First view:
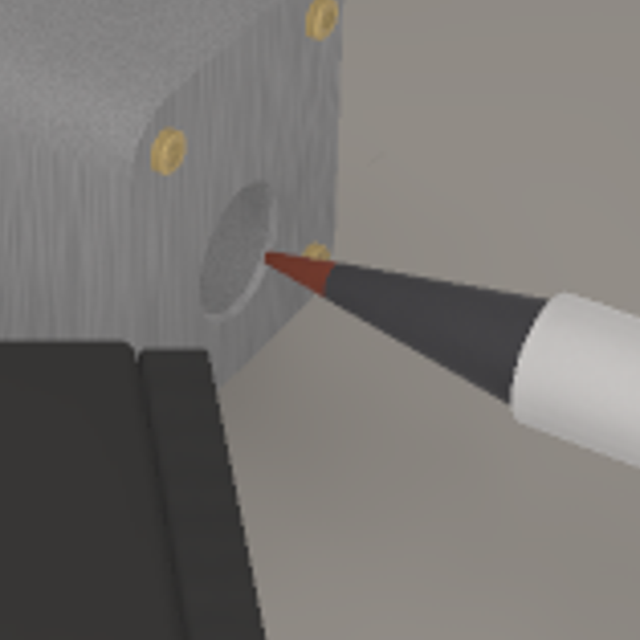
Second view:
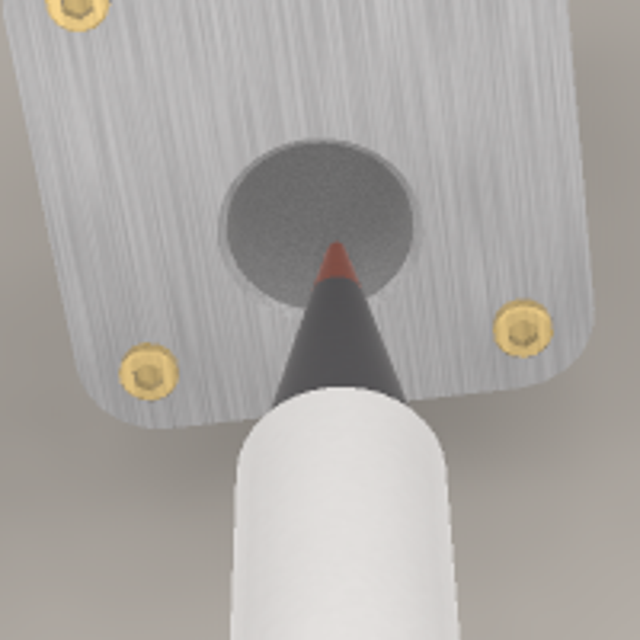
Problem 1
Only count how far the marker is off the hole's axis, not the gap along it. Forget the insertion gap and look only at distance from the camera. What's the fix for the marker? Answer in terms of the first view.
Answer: Move it toward the camera.
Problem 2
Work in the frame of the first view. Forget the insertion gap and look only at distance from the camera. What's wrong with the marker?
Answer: Too far from the camera.
